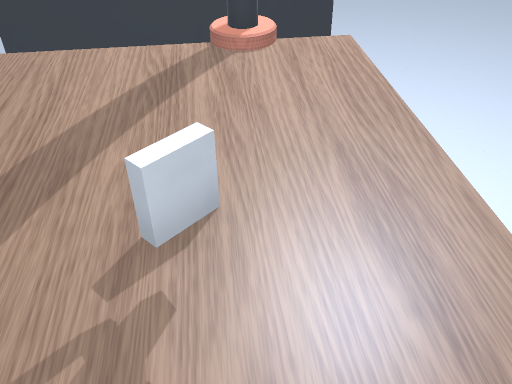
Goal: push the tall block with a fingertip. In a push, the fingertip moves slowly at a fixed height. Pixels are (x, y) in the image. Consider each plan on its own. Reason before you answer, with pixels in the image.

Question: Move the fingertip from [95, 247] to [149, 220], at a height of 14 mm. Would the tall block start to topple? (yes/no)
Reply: Center of mass: [176, 184]
The push is 14 mm up, and the edge of the base is 30 mm past the center of mass.
Tipping takes table friction over about 2.1, and most tables have less.
Answer: no

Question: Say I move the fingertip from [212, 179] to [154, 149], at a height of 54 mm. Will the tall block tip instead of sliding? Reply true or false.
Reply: Center of mass: [176, 184]
The push is 54 mm up, and the edge of the base is 8 mm past the center of mass.
Tipping takes table friction over about 0.1, and most tables have more.
Answer: true
